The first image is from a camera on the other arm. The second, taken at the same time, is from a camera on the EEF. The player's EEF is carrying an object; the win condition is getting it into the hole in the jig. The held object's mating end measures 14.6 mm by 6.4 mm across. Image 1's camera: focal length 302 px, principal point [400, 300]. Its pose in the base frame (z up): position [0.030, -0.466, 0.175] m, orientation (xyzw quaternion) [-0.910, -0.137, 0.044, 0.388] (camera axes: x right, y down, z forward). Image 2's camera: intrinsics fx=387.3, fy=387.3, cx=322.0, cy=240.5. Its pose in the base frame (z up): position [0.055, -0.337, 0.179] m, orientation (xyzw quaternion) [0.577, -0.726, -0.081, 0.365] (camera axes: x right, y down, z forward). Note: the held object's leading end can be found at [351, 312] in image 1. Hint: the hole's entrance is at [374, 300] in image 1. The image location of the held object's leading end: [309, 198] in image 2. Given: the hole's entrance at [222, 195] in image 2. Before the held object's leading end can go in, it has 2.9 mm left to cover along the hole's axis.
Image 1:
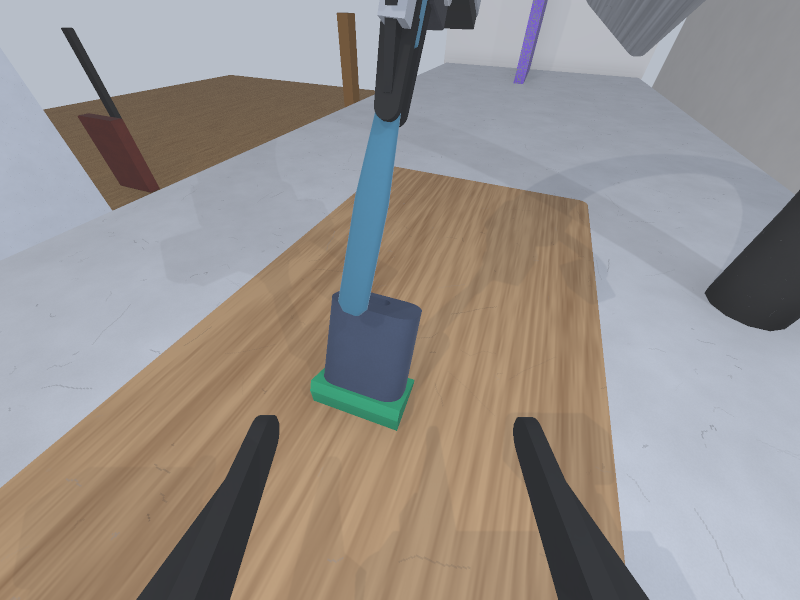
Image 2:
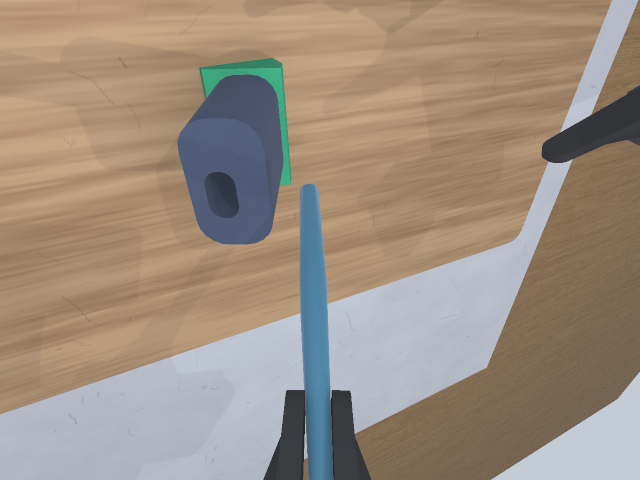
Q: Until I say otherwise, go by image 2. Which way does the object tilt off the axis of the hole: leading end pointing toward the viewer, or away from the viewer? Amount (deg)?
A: 5 deg away
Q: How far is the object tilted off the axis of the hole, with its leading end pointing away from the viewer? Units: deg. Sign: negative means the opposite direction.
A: +5
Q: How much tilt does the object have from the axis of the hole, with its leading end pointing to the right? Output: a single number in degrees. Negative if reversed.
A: -1
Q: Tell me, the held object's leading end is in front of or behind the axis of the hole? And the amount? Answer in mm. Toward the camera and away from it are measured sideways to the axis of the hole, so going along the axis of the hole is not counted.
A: 9.4 mm in front
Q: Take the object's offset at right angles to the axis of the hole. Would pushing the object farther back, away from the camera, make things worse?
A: No
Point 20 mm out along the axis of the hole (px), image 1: [379, 265]
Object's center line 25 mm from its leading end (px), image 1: [360, 262]
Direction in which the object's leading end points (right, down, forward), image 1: [-0.22, 0.89, 0.39]
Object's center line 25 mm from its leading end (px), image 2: [310, 236]
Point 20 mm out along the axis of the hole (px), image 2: [208, 228]
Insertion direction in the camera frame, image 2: [0.00, -0.61, 0.79]
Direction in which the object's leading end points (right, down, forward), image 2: [-0.05, -0.55, 0.84]
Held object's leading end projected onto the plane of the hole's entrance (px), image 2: [309, 193]
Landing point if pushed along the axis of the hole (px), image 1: [350, 317]
